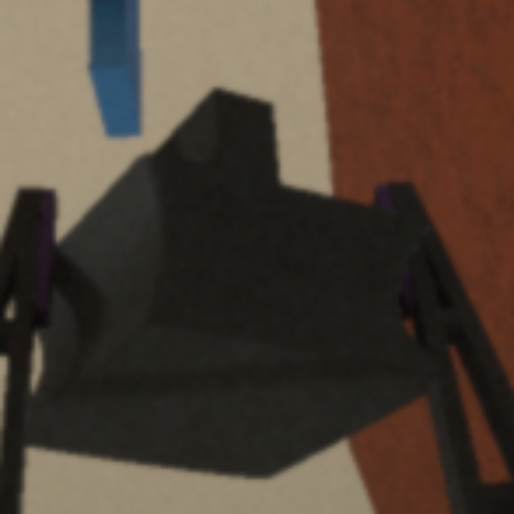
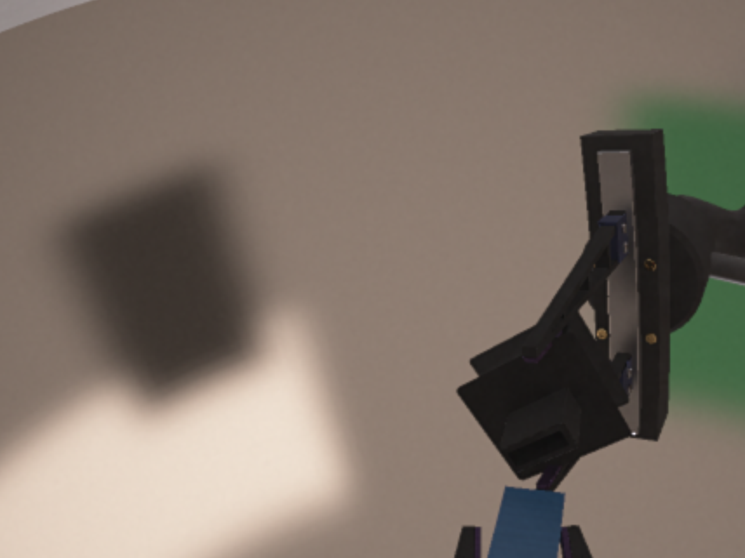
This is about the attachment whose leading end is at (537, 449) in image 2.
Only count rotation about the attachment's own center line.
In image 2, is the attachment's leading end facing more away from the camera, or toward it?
Toward
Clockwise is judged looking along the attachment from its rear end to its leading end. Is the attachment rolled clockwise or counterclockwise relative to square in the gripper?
Clockwise
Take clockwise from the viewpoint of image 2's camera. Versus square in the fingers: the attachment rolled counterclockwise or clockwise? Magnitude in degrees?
26° counterclockwise
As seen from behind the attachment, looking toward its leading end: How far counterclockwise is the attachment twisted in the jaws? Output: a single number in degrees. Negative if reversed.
-26
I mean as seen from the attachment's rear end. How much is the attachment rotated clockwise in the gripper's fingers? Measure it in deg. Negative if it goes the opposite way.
26
